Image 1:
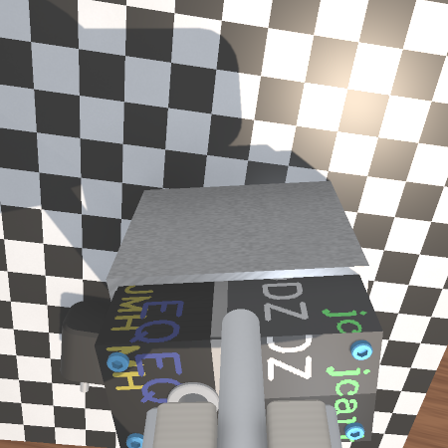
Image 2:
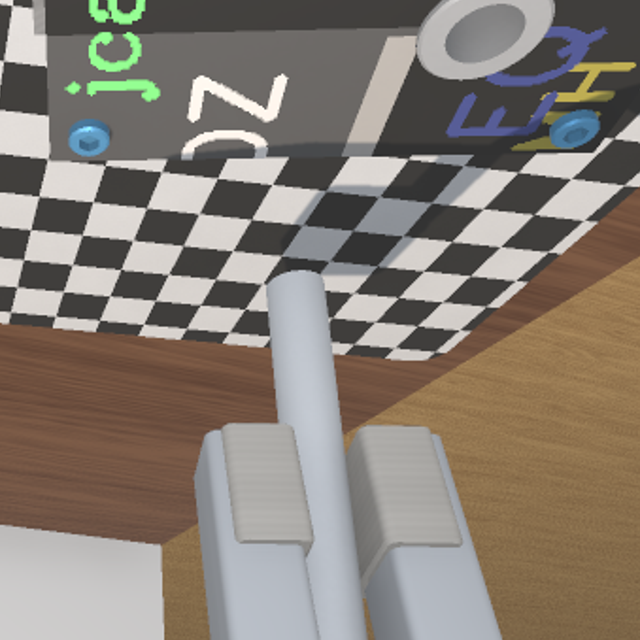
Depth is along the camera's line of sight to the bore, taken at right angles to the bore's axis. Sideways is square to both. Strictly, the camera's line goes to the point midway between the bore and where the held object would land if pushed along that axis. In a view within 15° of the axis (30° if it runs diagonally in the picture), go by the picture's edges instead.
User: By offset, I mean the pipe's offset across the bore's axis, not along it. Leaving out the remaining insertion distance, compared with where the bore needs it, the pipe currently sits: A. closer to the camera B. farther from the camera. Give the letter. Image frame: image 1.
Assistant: A
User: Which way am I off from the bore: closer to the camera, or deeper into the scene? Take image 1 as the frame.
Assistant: Closer to the camera.
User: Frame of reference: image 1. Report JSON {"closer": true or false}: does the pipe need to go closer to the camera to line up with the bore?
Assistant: {"closer": false}
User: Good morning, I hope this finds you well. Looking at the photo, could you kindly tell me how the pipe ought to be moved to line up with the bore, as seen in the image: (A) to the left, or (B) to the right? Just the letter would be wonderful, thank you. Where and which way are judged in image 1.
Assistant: A
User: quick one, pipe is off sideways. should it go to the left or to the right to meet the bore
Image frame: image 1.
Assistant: to the left
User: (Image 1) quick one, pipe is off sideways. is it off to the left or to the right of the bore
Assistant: to the right
